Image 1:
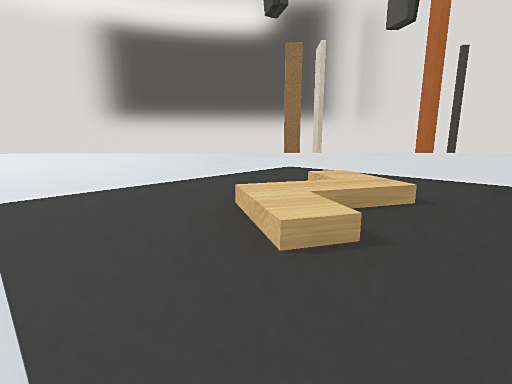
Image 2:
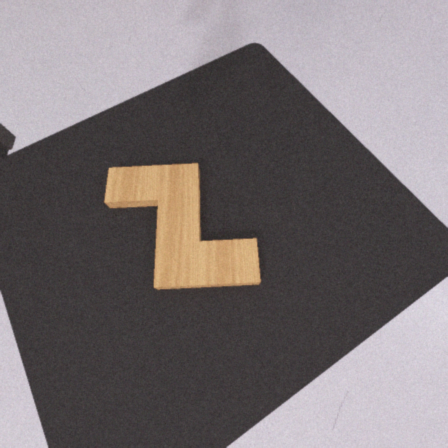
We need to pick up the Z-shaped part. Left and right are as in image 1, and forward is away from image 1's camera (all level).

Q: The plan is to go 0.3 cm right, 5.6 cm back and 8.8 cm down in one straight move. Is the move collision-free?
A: Yes.
